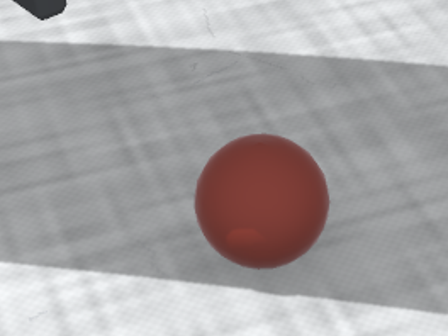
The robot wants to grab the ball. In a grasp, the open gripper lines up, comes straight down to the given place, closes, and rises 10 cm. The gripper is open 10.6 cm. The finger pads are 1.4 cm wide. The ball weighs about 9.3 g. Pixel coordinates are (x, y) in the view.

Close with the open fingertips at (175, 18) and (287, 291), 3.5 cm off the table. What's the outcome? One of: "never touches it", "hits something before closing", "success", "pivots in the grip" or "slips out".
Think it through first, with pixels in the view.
Way in: clear.
Between the pads: nothing. They close 0.4 cm short of it.
Answer: never touches it
